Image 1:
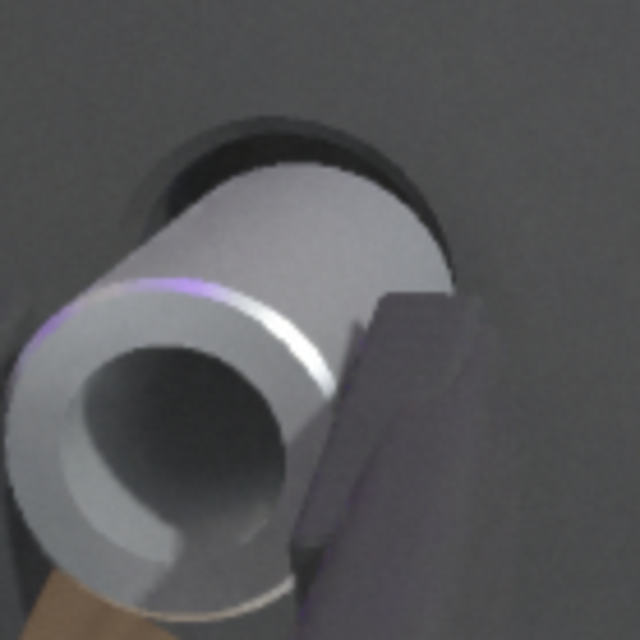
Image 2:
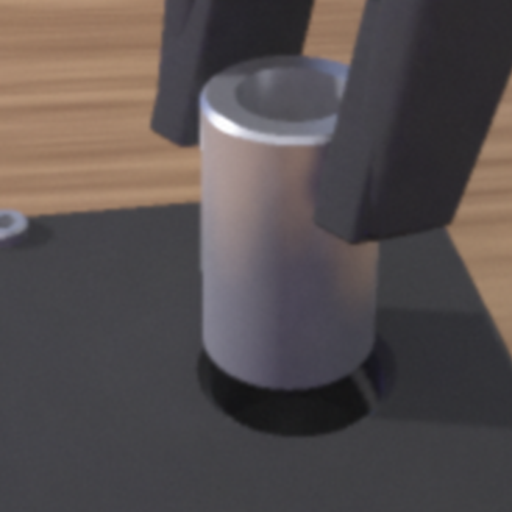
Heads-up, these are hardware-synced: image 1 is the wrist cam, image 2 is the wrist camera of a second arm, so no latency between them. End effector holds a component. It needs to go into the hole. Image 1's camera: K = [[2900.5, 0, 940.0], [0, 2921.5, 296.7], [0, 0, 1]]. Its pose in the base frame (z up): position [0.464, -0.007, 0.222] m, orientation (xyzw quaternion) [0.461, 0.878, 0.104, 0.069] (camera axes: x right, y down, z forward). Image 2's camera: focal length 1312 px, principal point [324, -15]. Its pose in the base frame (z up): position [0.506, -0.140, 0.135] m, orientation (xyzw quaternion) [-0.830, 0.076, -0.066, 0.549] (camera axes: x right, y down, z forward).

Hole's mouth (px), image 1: [283, 288]
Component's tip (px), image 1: [306, 313]
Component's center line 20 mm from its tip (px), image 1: [225, 399]
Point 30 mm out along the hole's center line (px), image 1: [153, 418]
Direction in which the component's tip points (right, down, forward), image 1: [0.03, -0.25, 0.97]
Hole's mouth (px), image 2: [297, 366]
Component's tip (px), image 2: [288, 331]
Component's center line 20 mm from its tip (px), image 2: [291, 182]
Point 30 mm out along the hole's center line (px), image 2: [302, 138]
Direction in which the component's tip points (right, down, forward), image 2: [-0.03, 0.92, 0.39]
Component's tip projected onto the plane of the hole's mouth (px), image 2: [288, 354]
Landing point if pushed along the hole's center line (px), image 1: [318, 300]

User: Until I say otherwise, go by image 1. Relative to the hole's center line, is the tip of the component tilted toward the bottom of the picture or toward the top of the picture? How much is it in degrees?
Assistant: 0 degrees

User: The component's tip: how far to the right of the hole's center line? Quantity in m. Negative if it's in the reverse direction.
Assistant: 0.0023

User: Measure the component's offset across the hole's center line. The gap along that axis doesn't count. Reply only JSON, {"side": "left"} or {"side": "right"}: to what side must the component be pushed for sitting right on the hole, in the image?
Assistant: {"side": "left"}

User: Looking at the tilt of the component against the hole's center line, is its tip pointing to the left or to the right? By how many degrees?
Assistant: 0 degrees

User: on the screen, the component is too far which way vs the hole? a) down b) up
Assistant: a

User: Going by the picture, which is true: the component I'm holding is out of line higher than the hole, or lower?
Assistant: lower
